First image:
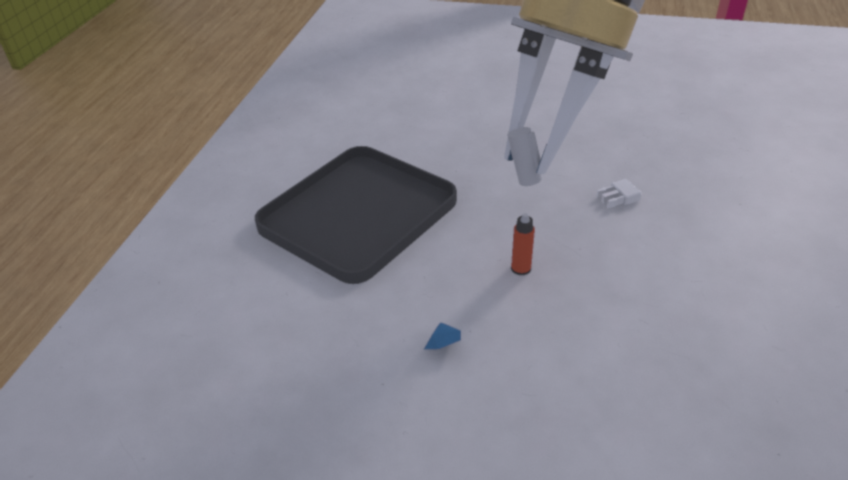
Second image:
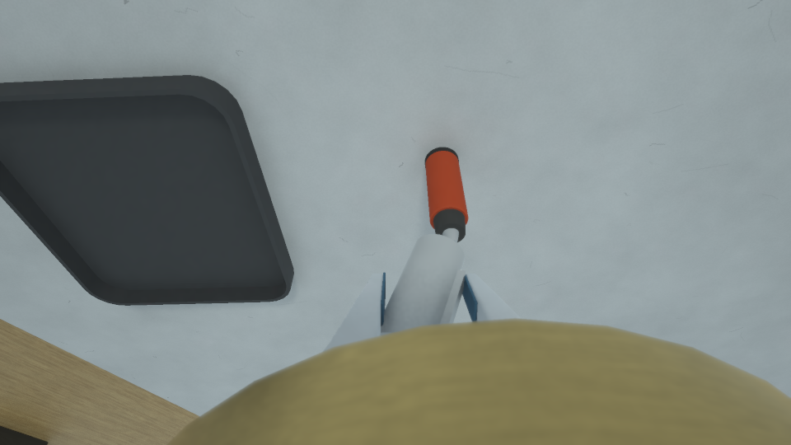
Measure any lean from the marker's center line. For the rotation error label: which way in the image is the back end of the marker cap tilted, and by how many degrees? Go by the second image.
Left, 19°
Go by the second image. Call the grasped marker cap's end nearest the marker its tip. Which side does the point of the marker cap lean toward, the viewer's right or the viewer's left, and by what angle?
The viewer's right, 19°
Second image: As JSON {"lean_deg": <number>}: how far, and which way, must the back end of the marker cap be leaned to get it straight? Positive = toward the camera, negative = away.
{"lean_deg": -4}
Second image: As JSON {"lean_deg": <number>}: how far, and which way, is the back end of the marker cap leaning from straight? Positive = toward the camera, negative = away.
{"lean_deg": 4}
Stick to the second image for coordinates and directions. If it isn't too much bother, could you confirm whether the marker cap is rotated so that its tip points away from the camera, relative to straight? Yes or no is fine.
Yes
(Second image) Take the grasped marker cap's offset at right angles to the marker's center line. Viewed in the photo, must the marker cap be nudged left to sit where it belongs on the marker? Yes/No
No
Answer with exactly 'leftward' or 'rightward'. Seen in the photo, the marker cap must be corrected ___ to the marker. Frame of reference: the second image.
rightward
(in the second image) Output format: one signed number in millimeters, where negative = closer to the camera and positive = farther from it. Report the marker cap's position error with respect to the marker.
-17.1
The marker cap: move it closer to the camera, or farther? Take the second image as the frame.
Farther
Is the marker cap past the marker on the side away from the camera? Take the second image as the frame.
No
